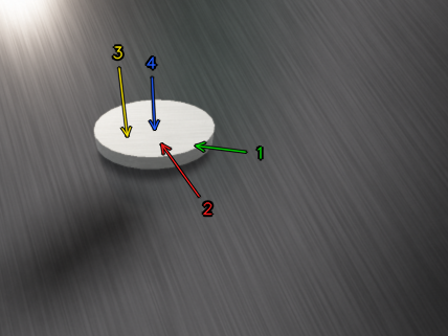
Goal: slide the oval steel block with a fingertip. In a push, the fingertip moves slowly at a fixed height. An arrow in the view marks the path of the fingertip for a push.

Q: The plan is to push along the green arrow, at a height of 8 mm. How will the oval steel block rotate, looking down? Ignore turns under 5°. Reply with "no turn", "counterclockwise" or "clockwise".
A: no turn
